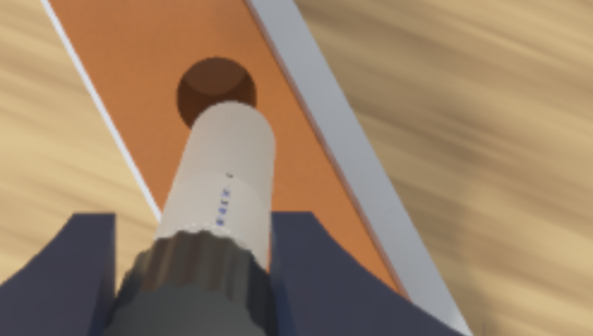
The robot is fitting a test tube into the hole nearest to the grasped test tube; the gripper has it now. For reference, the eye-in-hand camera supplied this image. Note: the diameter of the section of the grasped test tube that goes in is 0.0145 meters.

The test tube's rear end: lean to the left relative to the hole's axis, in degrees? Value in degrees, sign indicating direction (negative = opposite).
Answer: 7
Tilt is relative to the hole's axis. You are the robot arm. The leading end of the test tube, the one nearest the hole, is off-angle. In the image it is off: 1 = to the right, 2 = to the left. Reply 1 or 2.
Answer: 1
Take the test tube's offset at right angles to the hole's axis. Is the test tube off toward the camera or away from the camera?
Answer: away from the camera
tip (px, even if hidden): (232, 142)
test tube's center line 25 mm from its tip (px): (219, 207)
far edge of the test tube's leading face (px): (236, 181)
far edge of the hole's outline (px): (220, 138)
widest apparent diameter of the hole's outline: 82 px
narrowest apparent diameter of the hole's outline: 80 px
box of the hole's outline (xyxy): [176, 57, 256, 138]
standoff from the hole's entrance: 13.9 mm
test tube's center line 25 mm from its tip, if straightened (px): (239, 204)
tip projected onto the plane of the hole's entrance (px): (229, 116)
